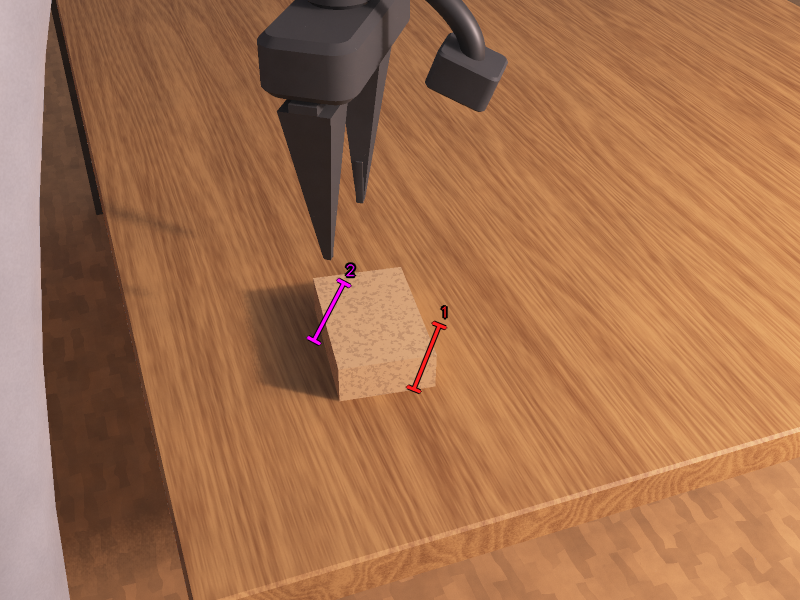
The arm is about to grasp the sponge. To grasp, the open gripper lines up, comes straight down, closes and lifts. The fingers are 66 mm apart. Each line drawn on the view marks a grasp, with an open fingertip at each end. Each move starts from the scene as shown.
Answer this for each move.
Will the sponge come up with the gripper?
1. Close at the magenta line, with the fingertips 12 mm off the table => No.
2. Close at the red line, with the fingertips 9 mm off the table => No.
